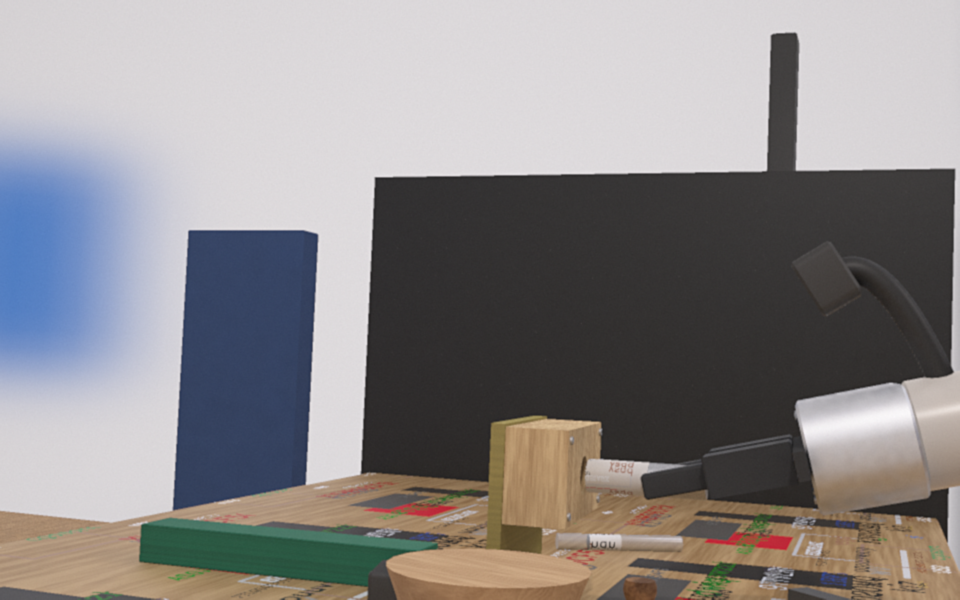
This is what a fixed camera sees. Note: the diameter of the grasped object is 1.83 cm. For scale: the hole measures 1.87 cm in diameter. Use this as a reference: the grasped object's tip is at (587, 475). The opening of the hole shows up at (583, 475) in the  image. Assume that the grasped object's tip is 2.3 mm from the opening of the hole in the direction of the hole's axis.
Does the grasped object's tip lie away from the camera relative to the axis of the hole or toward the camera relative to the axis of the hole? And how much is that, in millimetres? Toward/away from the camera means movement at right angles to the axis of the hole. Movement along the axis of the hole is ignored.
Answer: Unclear from this view: somewhere between 3.0 mm toward and 10.0 mm away. A closer look or another angle would help.
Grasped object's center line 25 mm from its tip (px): (633, 478)
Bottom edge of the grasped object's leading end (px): (587, 492)
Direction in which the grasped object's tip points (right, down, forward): [-0.96, -0.03, 0.27]
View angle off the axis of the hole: 80°
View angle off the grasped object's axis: 80°
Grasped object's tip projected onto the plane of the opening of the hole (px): (583, 475)
